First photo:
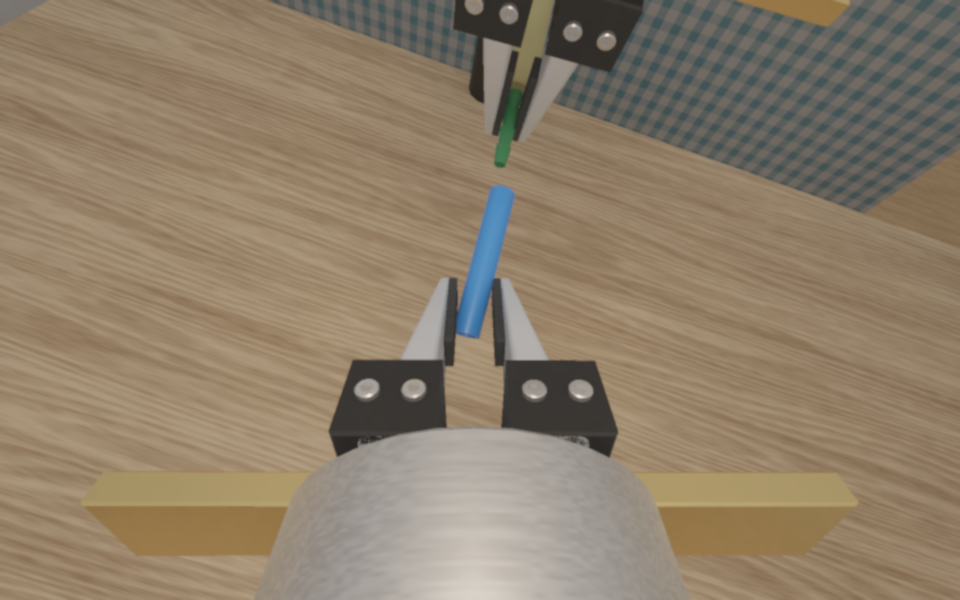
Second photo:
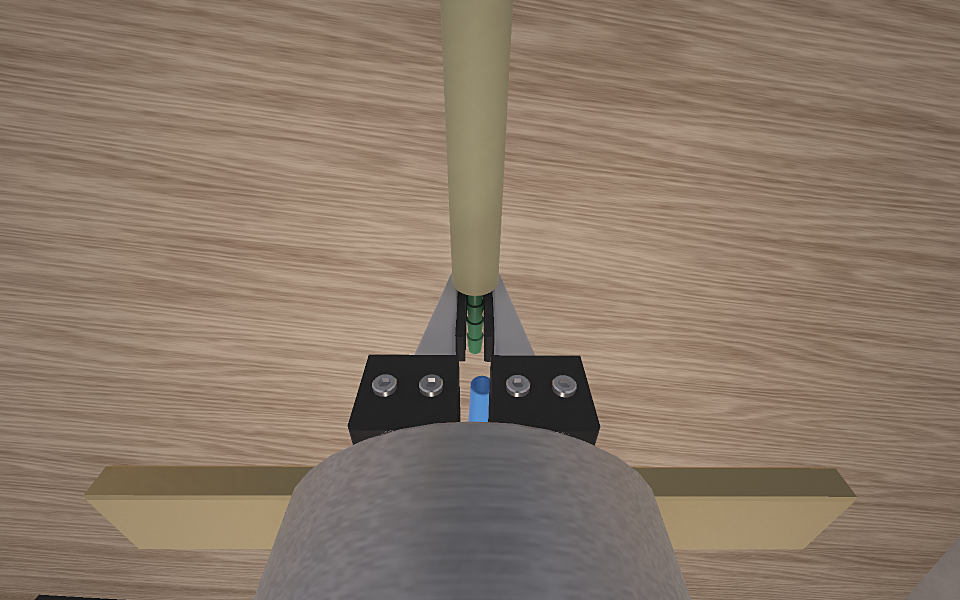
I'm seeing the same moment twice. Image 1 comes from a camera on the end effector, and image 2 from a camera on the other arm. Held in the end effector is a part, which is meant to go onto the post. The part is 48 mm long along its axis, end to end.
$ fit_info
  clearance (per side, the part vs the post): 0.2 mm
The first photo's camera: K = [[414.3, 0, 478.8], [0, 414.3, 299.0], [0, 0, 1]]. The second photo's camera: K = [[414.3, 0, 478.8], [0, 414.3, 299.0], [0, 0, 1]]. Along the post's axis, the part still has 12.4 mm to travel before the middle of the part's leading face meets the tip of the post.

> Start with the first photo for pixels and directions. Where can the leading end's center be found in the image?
(502, 192)
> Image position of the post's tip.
(499, 164)
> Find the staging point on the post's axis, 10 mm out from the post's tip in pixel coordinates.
(493, 190)
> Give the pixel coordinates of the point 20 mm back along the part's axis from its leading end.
(488, 248)
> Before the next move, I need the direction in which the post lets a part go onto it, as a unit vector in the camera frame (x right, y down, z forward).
[0.21, -0.95, 0.21]
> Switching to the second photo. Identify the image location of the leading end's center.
(482, 384)
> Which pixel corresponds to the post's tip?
(474, 349)
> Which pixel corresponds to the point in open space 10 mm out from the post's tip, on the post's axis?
(474, 368)
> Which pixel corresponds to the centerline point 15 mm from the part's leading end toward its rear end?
(480, 410)
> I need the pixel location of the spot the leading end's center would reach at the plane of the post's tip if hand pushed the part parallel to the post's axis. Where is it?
(483, 361)
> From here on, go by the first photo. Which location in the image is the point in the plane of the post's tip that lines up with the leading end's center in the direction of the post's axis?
(509, 158)
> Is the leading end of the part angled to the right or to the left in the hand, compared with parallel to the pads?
right
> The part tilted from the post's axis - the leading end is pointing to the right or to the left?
right
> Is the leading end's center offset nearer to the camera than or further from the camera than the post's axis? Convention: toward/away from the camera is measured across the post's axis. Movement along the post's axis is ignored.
nearer
